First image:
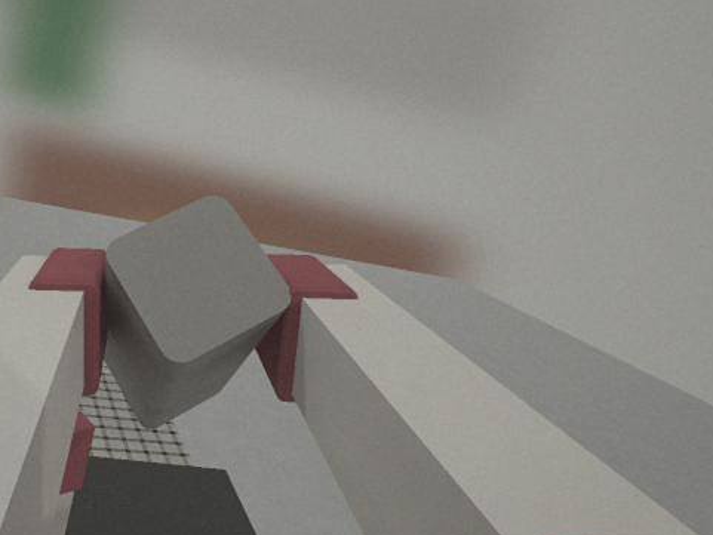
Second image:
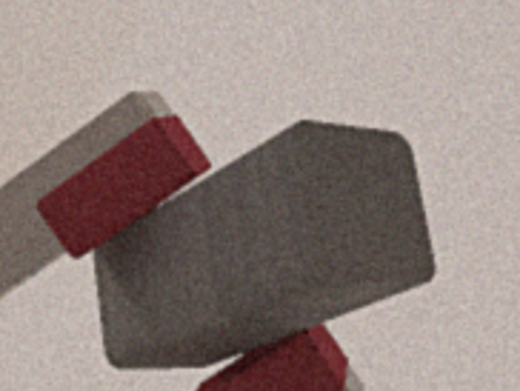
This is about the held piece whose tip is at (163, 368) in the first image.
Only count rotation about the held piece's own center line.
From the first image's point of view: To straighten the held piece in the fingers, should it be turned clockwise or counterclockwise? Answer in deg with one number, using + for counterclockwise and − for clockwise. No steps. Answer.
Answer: -31
